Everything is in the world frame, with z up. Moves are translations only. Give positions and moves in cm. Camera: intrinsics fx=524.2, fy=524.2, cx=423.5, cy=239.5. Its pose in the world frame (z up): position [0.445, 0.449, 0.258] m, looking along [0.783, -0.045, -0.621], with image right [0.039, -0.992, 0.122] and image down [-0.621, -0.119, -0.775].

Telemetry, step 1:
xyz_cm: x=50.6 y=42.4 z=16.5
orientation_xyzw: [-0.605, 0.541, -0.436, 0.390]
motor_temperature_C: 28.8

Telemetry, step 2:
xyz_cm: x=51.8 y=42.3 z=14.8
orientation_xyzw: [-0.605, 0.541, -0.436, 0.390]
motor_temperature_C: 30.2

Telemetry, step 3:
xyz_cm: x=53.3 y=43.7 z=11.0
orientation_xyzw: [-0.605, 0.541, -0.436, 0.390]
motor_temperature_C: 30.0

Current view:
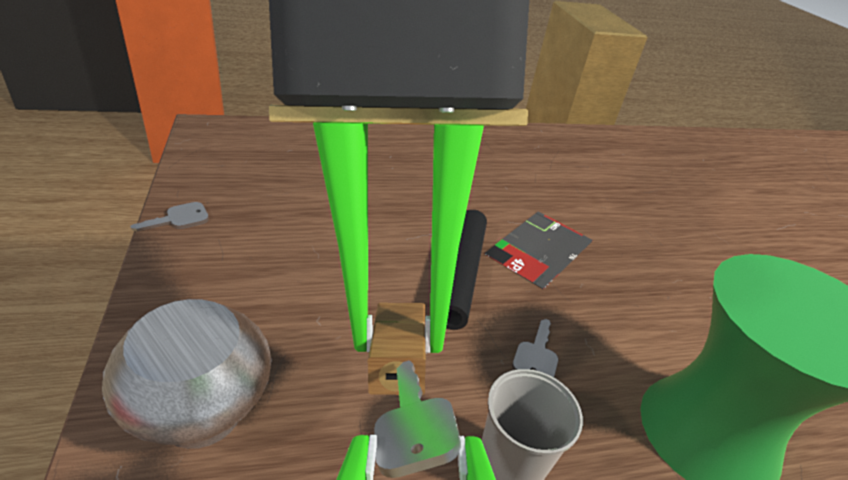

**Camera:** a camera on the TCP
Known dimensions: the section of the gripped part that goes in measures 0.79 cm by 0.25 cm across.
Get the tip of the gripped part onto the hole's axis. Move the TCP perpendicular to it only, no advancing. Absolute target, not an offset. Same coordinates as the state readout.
x=53.0 y=44.0 z=10.2
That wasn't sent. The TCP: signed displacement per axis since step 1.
x=2.7 y=1.3 z=-5.5
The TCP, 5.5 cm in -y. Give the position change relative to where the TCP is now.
x=0.0 y=-5.5 z=0.0
